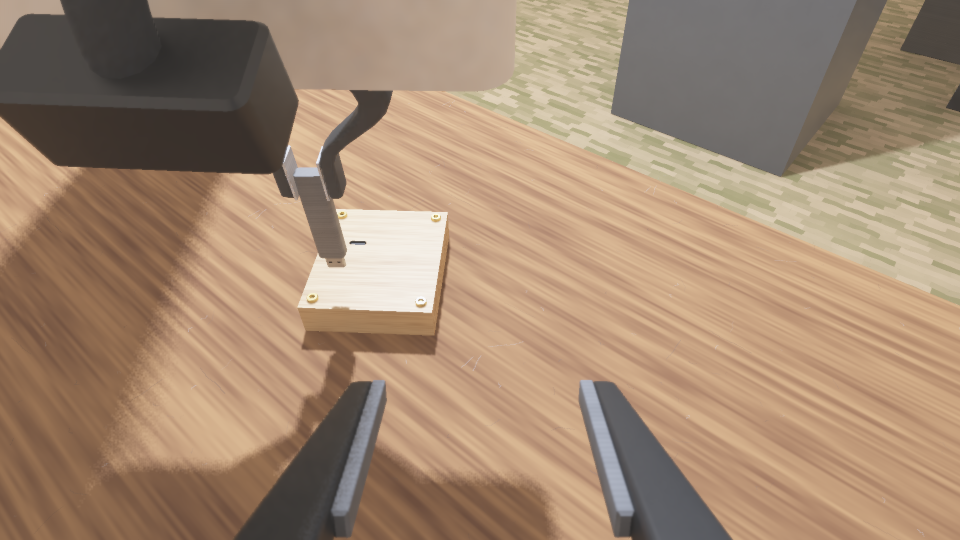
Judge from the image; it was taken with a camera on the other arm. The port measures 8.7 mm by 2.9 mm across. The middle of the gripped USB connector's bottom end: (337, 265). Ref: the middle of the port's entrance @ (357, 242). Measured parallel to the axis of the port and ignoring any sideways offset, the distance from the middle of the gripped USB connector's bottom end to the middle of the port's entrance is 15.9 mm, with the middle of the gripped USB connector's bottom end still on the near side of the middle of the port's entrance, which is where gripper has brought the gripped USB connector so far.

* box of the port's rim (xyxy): [349, 240, 366, 244]
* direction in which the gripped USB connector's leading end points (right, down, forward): [0.05, 0.72, 0.69]
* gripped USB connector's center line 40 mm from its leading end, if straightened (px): (317, 192)
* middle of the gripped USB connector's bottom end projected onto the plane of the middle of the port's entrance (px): (343, 290)
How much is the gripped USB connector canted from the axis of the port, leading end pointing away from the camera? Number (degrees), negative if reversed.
-2
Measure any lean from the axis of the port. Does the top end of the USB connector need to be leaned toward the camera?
Yes
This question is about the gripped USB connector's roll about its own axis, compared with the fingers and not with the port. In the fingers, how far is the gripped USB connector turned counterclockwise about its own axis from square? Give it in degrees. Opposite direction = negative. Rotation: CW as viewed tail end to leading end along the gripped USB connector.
0
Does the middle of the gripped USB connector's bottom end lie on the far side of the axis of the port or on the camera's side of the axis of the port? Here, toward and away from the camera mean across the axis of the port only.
camera's side
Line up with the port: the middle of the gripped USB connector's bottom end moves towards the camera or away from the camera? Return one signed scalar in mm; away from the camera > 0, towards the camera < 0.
30.4
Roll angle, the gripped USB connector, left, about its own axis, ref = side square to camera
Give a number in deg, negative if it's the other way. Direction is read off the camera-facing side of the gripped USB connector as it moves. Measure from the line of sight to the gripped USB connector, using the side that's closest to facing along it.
24
